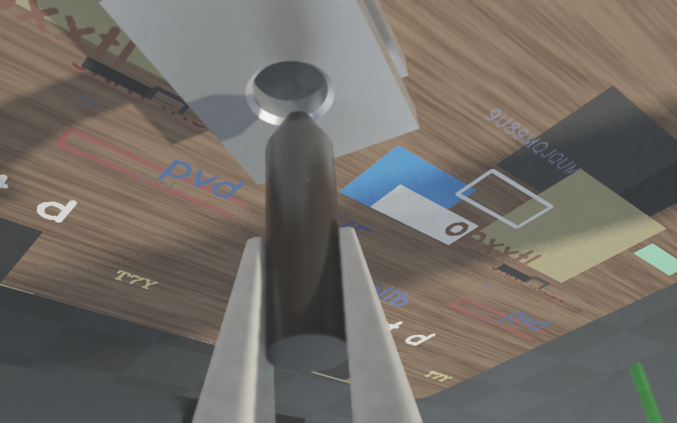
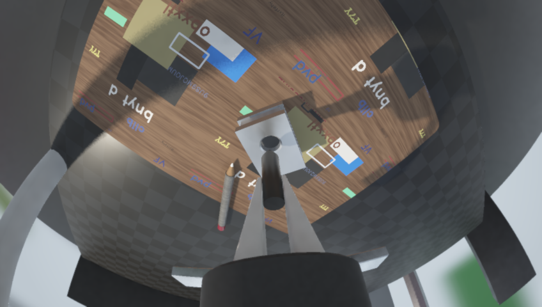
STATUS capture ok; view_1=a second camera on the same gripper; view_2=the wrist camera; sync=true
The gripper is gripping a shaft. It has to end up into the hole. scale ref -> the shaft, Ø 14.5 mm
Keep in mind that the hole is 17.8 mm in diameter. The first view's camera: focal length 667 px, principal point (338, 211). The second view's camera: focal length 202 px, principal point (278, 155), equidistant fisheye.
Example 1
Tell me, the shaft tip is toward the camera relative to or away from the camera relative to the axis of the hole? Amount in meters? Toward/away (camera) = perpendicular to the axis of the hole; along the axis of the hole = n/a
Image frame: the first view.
0.0013 m toward
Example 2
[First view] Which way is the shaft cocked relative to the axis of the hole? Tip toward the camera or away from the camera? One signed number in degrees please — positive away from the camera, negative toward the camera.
+0.4
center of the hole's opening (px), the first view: (290, 94)
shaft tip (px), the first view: (298, 120)
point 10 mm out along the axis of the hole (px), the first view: (291, 125)
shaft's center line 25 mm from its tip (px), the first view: (302, 209)
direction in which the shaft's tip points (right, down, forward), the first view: [-0.07, -0.79, 0.61]
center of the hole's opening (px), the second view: (270, 144)
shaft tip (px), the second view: (269, 152)
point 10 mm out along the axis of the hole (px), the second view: (271, 151)
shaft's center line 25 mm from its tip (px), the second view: (271, 172)
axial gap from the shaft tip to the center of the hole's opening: 0.0097 m
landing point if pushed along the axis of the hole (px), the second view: (268, 146)
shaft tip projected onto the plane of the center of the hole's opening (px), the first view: (296, 90)
